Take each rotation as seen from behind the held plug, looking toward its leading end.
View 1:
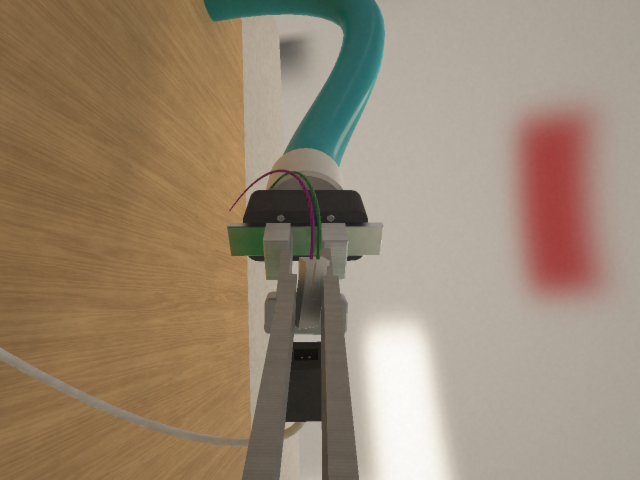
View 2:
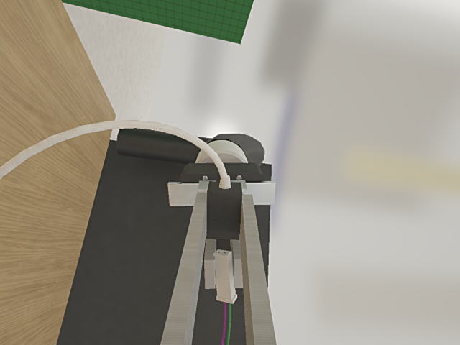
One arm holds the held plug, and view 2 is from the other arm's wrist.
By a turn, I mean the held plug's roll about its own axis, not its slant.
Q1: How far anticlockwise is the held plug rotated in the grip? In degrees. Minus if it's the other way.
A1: 28.0
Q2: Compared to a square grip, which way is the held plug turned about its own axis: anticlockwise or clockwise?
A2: Anticlockwise
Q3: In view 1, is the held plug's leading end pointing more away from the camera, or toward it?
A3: Away
